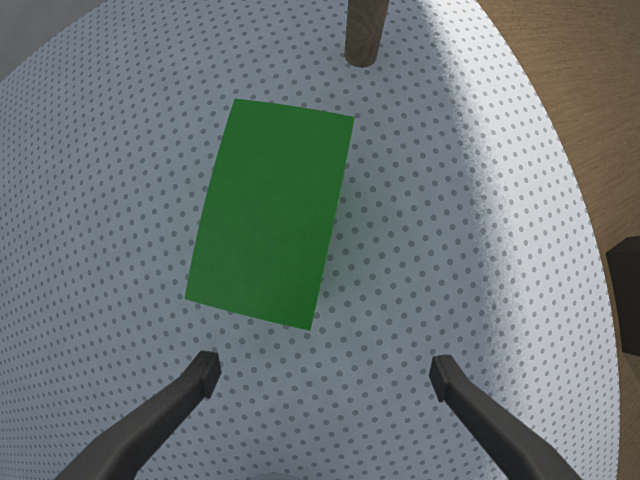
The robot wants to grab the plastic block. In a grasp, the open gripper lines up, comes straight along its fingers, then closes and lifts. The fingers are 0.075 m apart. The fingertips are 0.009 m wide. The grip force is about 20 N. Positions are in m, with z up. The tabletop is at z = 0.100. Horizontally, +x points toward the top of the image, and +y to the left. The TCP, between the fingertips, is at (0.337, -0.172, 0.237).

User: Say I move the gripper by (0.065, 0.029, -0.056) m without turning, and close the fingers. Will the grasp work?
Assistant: Yes.

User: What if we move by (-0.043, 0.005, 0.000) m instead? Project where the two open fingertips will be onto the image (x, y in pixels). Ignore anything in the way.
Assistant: (216, 459) and (407, 465)

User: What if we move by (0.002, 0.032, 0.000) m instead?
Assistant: (145, 349) and (342, 364)

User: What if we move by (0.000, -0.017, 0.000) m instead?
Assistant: (266, 365) and (472, 361)
